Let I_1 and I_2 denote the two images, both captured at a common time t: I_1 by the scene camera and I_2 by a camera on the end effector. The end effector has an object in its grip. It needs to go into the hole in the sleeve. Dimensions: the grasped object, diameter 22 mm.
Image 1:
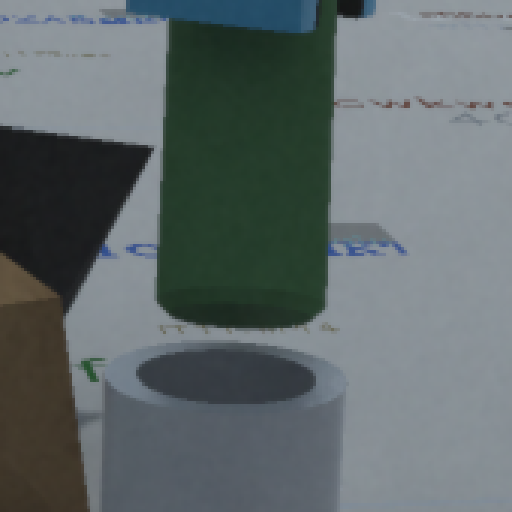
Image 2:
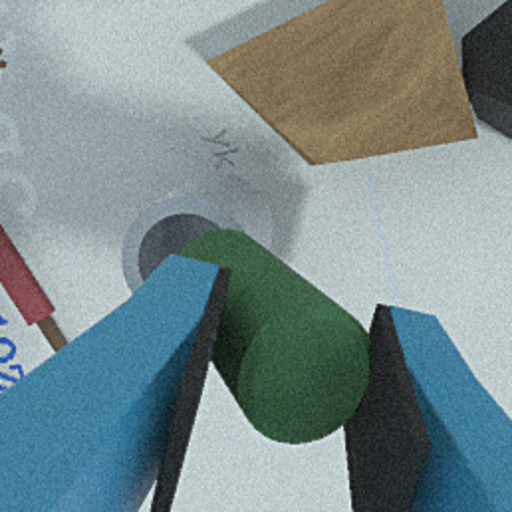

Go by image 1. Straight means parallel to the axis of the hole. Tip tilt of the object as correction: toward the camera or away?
As correction, the tip should be tilted 26° away from the camera.
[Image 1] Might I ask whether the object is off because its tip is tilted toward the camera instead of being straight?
Yes
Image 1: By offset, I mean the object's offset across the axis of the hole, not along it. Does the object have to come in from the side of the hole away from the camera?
Yes
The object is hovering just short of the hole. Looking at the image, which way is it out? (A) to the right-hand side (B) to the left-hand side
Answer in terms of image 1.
A
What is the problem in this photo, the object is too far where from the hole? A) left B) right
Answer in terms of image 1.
B
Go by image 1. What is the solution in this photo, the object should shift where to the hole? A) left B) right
A
